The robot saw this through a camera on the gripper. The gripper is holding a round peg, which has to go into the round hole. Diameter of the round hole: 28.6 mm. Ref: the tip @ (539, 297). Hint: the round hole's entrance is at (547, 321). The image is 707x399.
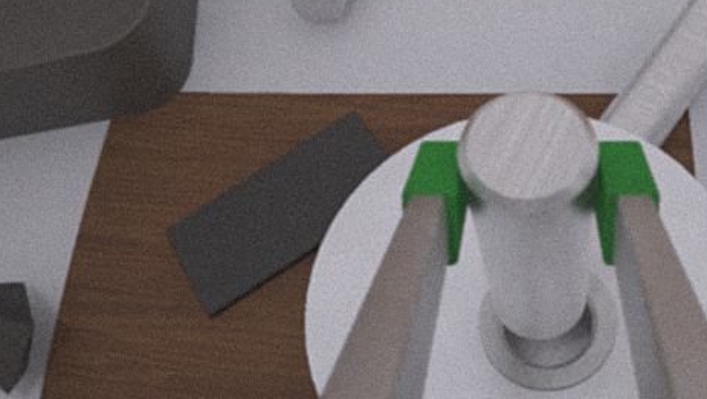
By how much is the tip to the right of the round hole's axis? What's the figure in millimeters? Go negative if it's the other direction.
-2.0

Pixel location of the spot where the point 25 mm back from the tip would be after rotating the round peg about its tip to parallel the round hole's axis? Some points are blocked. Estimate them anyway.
(537, 269)

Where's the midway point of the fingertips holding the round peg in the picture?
(530, 175)

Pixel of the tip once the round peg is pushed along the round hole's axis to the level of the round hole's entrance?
(540, 314)

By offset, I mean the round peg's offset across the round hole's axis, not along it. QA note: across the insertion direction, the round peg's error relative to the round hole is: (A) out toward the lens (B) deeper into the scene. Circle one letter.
B

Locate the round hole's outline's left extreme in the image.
(502, 323)

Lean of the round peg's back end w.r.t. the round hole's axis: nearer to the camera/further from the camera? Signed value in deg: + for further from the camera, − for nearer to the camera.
+1

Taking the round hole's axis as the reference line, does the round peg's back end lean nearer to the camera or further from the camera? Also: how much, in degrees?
1 deg further

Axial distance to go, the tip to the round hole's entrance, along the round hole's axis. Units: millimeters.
18.6 mm
